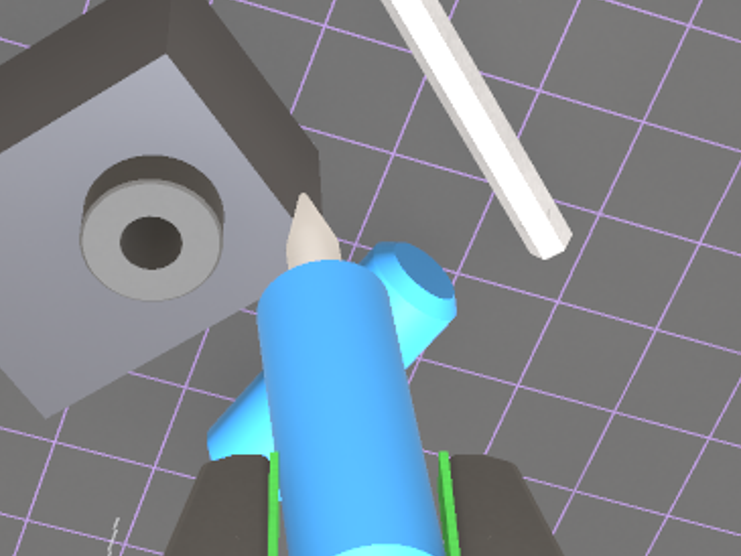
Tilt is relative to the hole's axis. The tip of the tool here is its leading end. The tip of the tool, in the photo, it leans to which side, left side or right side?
left
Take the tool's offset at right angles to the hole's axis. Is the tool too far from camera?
No
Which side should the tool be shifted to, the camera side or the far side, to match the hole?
The far side, 8 mm.
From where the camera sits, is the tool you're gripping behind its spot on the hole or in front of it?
In front
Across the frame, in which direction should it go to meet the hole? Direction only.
left
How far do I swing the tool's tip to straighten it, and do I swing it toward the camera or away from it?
9°, away from the camera
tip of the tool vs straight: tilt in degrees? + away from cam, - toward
-9°
